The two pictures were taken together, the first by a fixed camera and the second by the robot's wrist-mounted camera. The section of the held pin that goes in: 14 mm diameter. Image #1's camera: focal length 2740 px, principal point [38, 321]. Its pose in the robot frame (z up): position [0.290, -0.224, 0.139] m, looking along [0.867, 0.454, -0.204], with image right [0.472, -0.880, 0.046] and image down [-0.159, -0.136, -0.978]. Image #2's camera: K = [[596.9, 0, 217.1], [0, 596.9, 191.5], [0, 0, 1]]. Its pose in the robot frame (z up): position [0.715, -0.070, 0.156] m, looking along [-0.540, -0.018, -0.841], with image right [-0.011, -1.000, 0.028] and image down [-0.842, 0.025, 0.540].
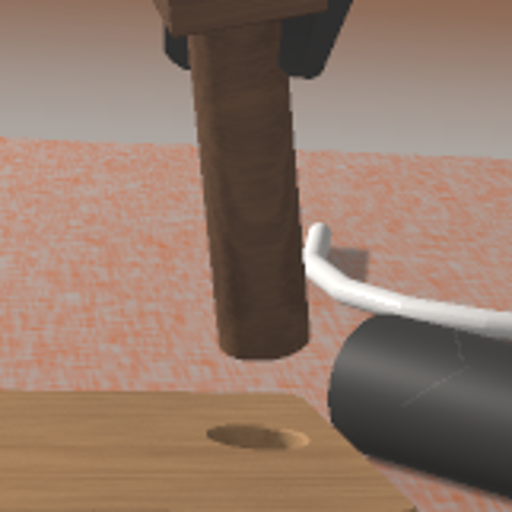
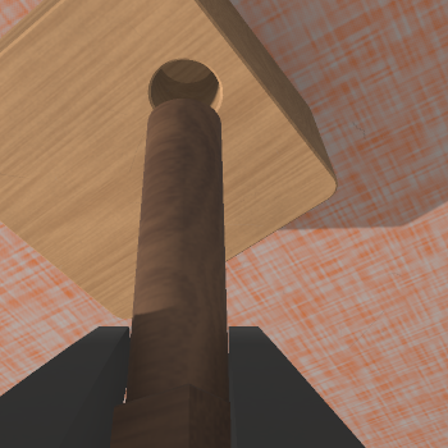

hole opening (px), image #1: [257, 436]
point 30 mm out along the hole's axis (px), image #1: [270, 243]
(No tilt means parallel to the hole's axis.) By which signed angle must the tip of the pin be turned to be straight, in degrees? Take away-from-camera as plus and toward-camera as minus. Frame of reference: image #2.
+19°
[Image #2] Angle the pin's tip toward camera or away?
away
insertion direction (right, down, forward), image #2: [-0.03, -0.54, 0.84]
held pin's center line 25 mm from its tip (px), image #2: [181, 235]
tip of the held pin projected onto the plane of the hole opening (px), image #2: [185, 93]
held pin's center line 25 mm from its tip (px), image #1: [250, 190]
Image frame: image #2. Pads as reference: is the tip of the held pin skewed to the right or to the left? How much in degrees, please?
1° left
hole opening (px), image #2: [185, 93]
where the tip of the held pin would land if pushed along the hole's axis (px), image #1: [258, 436]
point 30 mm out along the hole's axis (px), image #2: [182, 165]
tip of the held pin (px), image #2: [184, 125]
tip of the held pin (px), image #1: [264, 338]
